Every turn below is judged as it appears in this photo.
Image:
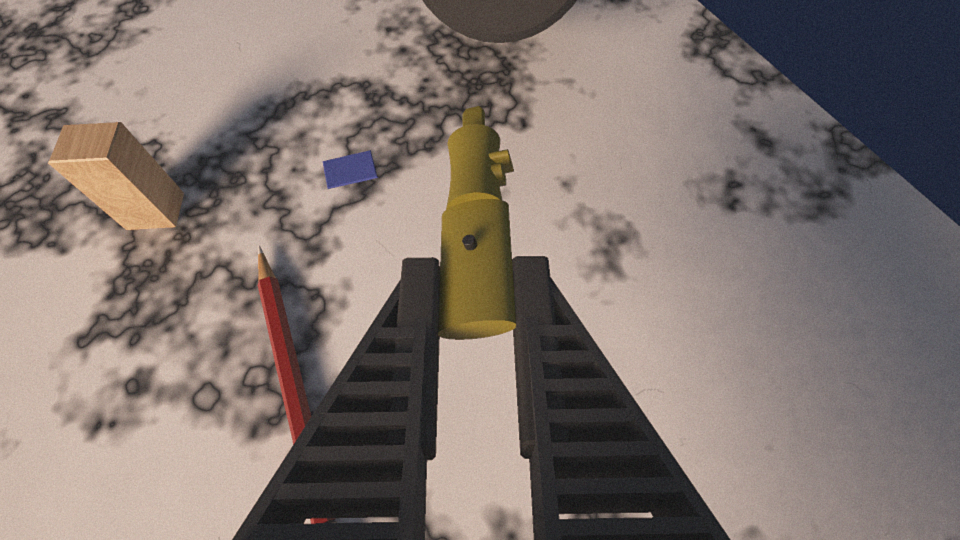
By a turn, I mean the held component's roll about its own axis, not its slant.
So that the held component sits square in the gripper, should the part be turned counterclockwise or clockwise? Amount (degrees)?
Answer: Clockwise, 15°
